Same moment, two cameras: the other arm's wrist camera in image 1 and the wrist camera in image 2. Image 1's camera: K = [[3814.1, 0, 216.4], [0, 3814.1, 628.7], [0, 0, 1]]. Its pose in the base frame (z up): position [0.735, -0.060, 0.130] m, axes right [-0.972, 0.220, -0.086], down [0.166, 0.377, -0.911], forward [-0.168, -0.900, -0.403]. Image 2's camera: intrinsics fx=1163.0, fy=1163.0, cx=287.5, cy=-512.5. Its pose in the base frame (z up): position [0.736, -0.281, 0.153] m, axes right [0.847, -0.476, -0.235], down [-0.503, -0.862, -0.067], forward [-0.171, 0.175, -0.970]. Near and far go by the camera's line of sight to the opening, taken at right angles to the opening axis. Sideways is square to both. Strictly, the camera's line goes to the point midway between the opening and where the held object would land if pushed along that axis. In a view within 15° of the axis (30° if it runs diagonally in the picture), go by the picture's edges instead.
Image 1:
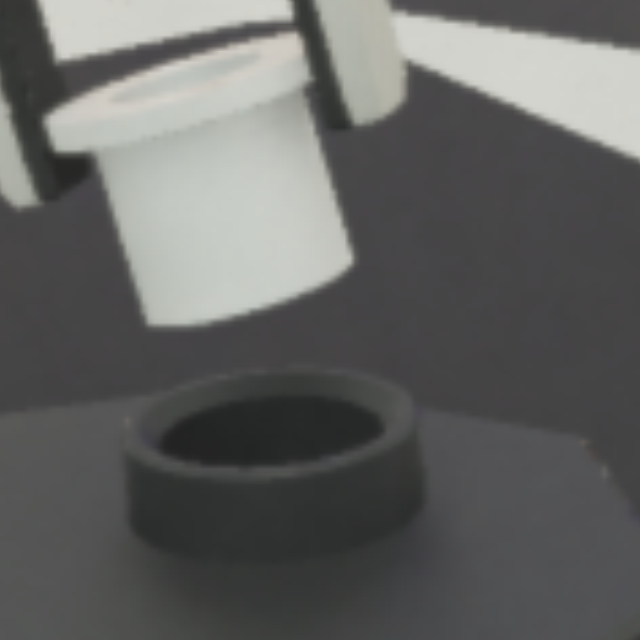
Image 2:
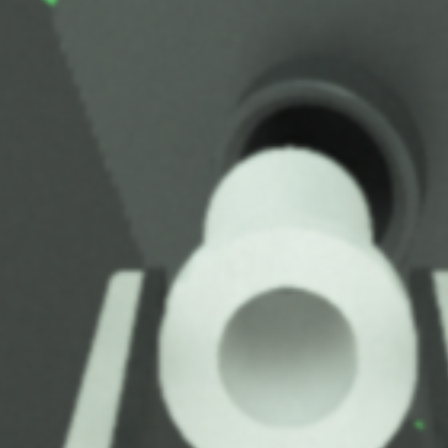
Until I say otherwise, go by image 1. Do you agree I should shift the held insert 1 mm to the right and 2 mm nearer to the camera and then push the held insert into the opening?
No. That move goes the wrong way. Tilt the held insert's back end 11.7° to the right and 8.0° nearer to the camera, pivoting on its leading end. Shift the held insert 1 mm to the right and 2 mm further from the camera. Then push it straight in.
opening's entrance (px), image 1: (269, 418)
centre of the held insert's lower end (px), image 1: (249, 289)
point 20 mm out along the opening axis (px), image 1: (247, 164)
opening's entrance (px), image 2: (311, 193)
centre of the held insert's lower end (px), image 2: (288, 231)
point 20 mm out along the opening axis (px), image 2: (263, 310)
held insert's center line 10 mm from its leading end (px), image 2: (288, 303)
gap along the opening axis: 11 mm
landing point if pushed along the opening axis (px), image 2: (312, 174)
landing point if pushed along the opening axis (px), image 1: (261, 427)
